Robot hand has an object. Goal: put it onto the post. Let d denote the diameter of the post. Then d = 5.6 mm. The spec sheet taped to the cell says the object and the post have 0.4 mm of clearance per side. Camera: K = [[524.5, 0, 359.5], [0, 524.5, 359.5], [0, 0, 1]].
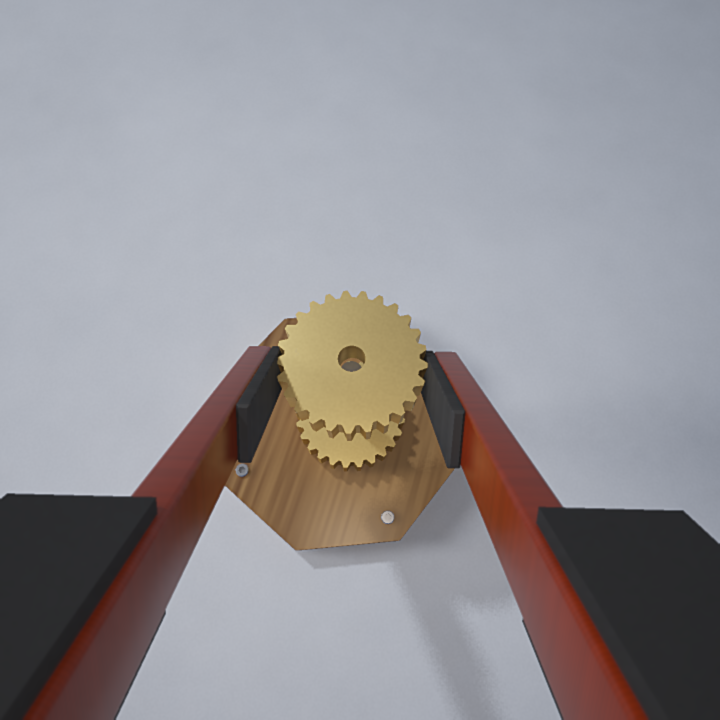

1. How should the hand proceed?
It's lined up and straight, so slide it straight on.
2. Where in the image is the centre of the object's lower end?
(352, 370)
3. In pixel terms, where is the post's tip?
(351, 371)
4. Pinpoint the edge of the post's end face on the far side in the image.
(351, 361)
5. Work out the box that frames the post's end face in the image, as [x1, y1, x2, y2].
[340, 361, 362, 382]
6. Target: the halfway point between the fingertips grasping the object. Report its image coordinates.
(352, 369)
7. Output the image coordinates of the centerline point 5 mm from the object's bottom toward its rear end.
(351, 363)
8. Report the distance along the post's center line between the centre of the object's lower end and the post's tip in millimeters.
1 mm
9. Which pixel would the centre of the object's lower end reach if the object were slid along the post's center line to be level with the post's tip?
(352, 371)
